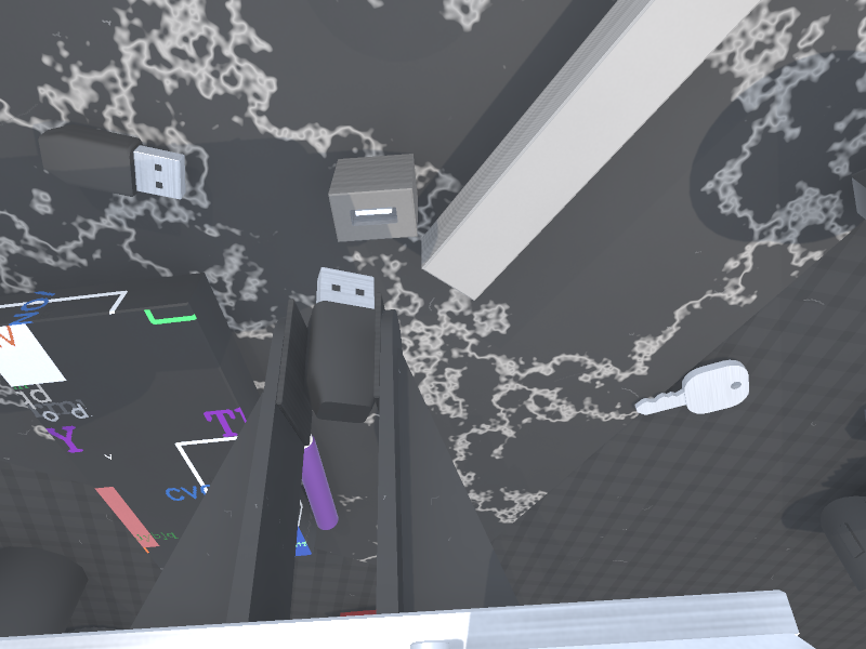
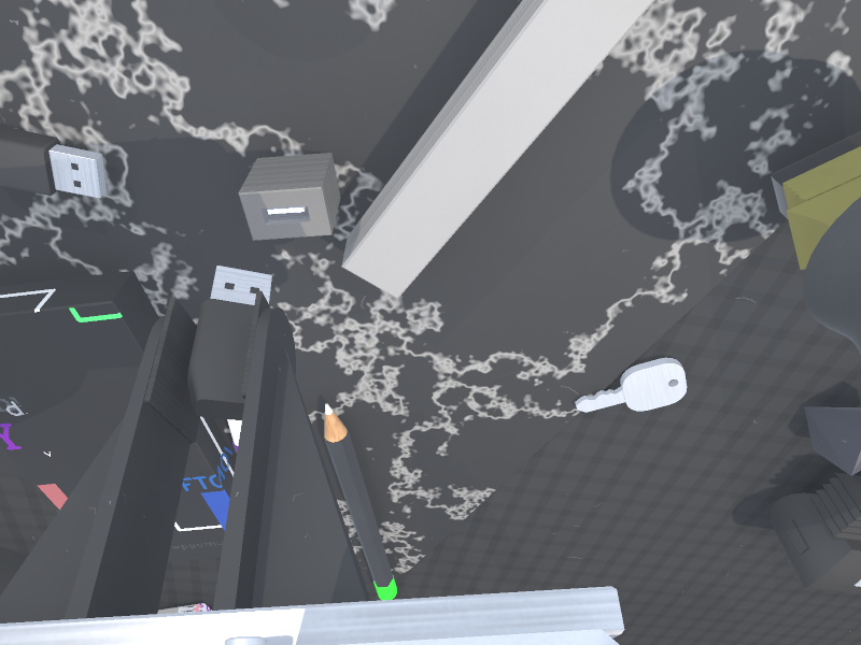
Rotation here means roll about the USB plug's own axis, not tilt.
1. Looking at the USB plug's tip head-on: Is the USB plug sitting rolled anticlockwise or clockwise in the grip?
Anticlockwise
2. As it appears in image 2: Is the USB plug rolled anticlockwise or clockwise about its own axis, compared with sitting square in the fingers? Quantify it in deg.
Clockwise, 24.6°
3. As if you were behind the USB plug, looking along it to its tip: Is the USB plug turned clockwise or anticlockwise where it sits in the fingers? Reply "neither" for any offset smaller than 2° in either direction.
Clockwise
